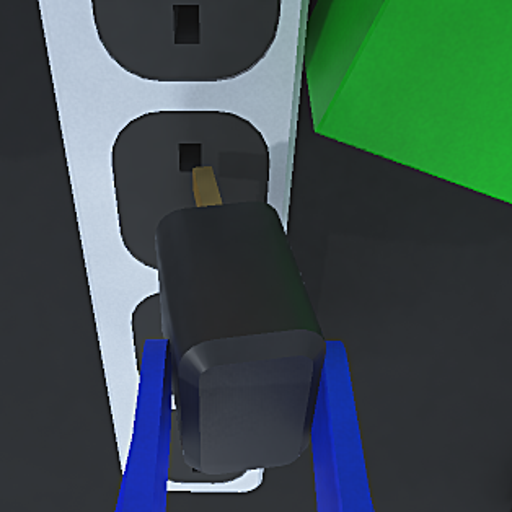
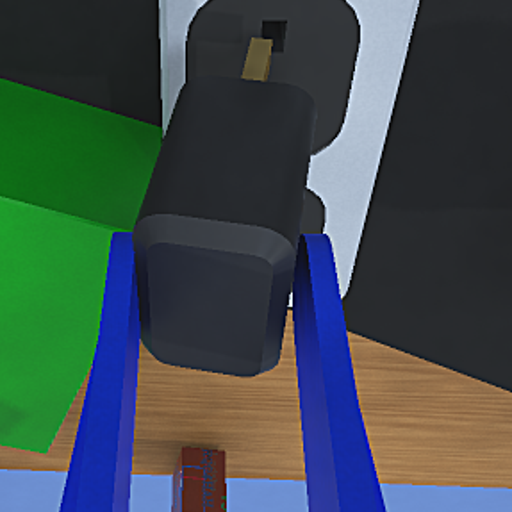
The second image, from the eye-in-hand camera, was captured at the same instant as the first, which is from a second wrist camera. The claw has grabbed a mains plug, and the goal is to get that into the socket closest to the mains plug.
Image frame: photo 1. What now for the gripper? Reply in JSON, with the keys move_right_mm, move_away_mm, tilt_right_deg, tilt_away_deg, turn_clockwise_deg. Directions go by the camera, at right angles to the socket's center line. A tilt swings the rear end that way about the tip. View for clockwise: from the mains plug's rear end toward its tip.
{"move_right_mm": -2.9, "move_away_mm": -0.7, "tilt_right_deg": -10, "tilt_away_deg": 0, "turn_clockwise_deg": 0}

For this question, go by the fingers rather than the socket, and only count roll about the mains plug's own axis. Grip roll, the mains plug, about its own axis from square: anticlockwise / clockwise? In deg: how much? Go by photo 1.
0 degrees

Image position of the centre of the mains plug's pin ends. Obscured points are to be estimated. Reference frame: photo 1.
(202, 220)

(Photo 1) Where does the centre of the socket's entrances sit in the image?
(191, 199)

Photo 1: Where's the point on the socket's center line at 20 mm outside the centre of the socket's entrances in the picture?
(188, 254)

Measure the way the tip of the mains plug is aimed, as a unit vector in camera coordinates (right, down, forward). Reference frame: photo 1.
[-0.15, -0.76, 0.63]

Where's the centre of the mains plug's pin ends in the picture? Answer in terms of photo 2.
(257, 97)

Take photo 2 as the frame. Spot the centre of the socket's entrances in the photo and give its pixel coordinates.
(268, 82)

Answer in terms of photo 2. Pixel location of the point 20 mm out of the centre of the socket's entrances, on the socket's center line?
(273, 143)

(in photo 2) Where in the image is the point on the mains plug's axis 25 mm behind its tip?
(239, 177)

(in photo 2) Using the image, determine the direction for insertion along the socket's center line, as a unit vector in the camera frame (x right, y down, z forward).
[0.03, -0.77, 0.64]

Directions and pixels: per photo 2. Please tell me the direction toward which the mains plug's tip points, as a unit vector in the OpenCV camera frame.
[0.21, -0.75, 0.63]

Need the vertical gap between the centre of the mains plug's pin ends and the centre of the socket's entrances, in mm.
7 mm

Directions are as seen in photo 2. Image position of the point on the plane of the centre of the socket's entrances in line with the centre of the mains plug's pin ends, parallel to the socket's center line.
(255, 79)

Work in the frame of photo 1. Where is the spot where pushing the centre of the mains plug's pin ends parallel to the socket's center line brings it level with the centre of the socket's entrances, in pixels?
(203, 203)

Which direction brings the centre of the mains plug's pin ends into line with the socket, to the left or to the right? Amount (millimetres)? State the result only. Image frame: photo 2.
Right, 3 mm

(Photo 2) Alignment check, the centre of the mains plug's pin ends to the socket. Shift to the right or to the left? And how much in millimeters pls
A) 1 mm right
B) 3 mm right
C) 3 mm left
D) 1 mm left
B
